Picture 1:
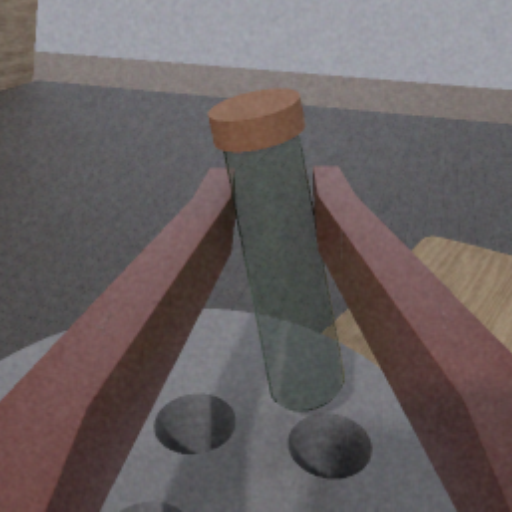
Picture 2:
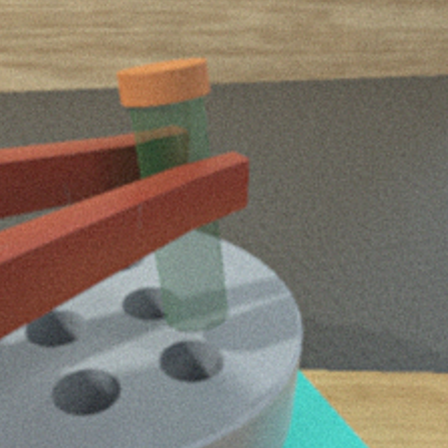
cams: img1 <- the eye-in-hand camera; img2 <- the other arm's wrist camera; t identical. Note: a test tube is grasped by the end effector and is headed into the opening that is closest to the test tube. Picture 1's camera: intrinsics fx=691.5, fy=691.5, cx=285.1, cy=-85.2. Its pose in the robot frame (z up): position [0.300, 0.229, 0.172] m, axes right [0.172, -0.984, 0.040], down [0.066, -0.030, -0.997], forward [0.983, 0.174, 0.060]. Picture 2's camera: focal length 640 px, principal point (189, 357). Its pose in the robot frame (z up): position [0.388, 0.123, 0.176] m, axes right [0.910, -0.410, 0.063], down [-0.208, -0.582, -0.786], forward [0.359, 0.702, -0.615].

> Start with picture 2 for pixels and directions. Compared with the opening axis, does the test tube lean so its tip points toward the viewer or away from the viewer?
Toward

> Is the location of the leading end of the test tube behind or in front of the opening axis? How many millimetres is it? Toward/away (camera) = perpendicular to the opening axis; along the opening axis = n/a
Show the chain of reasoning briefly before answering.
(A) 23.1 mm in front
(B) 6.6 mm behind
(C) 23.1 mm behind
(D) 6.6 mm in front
Picture 2: tip at (197, 319), opening at (191, 360)
Picture 1: tip at (308, 385), opening at (329, 444)
Let g be the gap along the axis, d the offset away from picture 2's camera, and s the offset to the right in picture 2
s ≈ 1.6 mm
In picture 2 it looks 10.9 mm out along the axis: 0.77 g + 0.64 d = 10.9
In picture 1 it looks -5.0 mm across the axis (right is positive): -0.87 d + 0.49 s = -5.0
Solving: g = 8.6 mm, d = 6.6 mm
Final answer: B

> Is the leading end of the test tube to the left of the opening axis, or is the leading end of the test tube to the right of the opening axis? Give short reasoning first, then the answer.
Tip at (197, 319), opening at (191, 360)
Gap along the axis ≈ 8.6 mm
Pushed straight in, it lands at (197, 344)
Its miss has a component of 6.1 px to the right
Scale that way ≈ 3.72 px/mm
Offset = 6.1 / 3.72 = 1.6 mm
Final answer: Right

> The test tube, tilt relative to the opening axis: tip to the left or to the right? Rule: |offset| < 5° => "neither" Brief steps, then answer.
Tip at (197, 319)
50 mm back along its center line: (169, 122)
If it were straight, that would be at (198, 131)
The difference has a component of 29.3 px to the left
At about 4.55 px/mm, that's 29.3 / 4.55 = 6.4 mm
Its tail end leans asin(6.4 / 50) = 7° that way, so its tip points to the right
Final answer: Right
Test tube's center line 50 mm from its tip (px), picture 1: (264, 157)
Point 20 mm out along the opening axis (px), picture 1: (332, 348)
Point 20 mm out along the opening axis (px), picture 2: (191, 297)
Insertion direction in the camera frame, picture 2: [0.01, 0.77, 0.64]
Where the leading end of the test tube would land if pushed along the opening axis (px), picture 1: (306, 424)

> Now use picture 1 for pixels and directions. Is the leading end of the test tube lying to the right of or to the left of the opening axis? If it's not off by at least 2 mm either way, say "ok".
Left

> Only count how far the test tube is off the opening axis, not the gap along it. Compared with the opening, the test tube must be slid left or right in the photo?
Right
